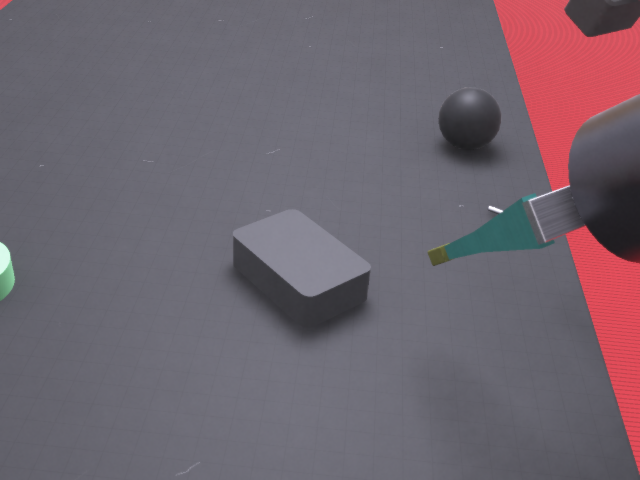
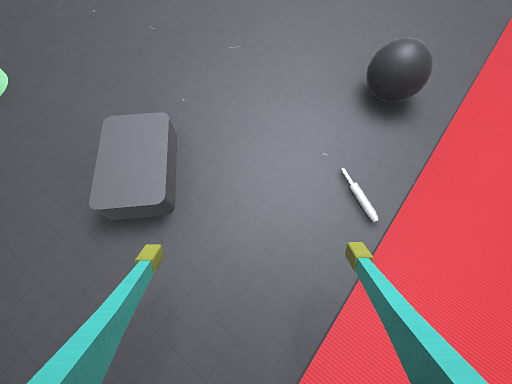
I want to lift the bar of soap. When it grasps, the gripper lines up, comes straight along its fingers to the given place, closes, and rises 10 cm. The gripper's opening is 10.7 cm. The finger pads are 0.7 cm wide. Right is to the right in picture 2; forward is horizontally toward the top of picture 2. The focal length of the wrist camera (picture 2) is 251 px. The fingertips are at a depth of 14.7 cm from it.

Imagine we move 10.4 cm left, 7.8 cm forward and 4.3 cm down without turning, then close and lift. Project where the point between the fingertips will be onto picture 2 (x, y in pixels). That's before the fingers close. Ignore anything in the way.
(134, 167)

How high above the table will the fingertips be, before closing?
1.6 cm

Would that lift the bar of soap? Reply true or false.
true
